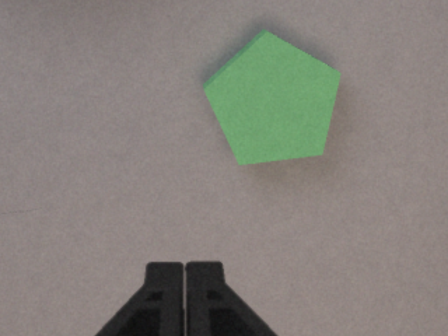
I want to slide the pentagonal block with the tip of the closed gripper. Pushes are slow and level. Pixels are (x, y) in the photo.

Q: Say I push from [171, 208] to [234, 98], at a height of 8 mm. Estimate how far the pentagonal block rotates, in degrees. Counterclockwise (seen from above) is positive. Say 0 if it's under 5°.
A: -25
